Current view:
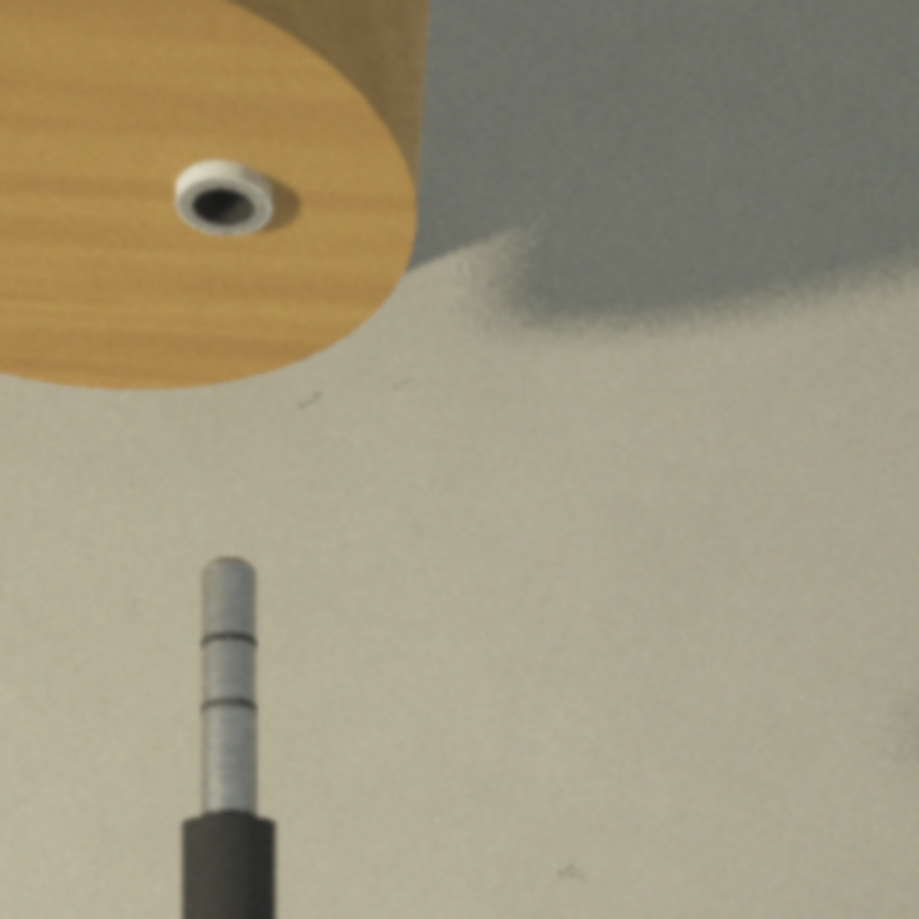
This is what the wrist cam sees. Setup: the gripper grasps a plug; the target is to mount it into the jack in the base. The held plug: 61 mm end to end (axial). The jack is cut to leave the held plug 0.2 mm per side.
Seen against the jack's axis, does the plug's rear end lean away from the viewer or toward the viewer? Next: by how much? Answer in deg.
3° toward

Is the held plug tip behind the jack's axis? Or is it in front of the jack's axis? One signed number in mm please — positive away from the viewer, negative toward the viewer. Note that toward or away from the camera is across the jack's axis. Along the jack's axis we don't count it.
11

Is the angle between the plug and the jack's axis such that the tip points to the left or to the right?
left

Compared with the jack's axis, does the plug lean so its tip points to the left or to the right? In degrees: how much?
4° left

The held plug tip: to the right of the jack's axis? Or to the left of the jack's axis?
right

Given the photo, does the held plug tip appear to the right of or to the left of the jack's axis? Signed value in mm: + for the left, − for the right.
-3
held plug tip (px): [229, 564]
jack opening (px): [223, 207]
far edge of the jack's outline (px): [222, 226]
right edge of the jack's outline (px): [255, 209]
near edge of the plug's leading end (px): [229, 556]
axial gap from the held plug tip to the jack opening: 35 mm
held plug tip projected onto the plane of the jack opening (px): [249, 267]
